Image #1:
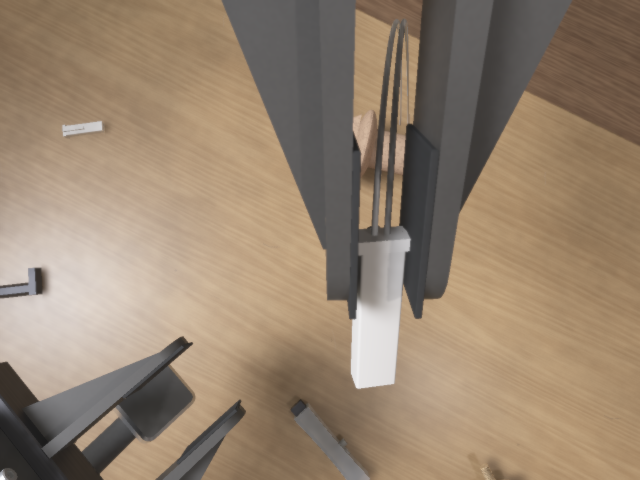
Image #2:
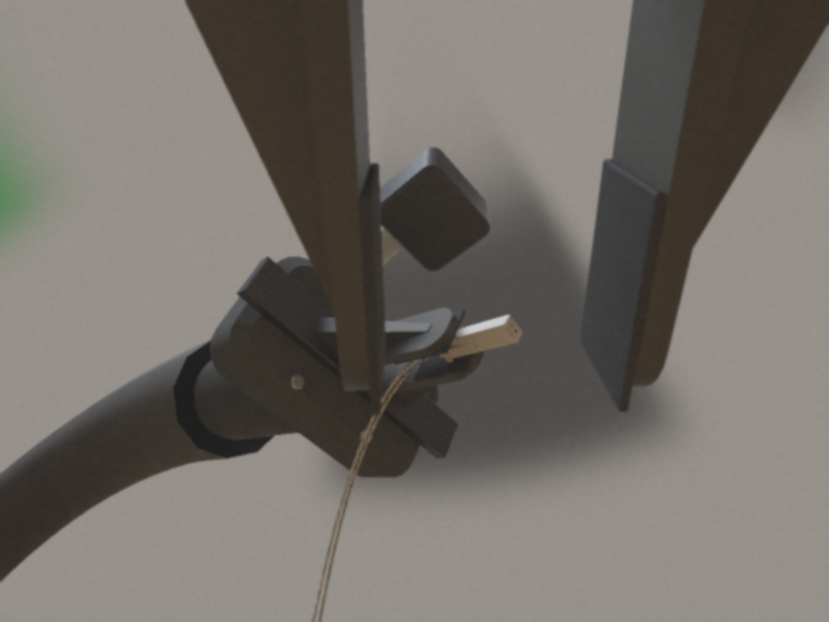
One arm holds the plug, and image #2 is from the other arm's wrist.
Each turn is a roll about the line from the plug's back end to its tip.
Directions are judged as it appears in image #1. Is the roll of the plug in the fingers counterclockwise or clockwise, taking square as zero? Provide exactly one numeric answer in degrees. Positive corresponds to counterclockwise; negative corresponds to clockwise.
10
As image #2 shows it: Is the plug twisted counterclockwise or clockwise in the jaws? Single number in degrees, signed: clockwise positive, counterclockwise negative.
10
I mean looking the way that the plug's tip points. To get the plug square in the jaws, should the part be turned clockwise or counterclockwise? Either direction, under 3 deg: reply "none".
clockwise
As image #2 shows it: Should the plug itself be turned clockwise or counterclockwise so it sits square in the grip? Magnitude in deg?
10 deg counterclockwise
